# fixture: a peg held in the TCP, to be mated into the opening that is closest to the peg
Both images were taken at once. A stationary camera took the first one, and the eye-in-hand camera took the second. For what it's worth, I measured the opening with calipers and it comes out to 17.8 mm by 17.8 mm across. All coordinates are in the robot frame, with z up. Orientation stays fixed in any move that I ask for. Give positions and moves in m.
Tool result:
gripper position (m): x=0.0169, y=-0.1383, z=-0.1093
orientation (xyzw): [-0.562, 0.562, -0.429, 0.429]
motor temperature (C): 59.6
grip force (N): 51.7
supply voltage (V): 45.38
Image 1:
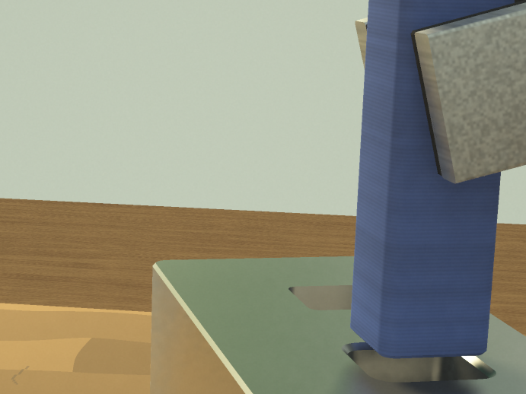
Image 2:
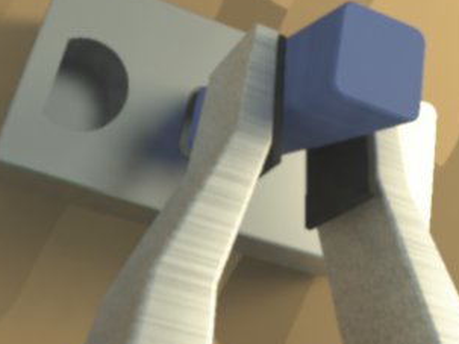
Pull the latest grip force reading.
51.7 N
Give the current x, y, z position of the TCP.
x=0.0169, y=-0.1383, z=-0.1093
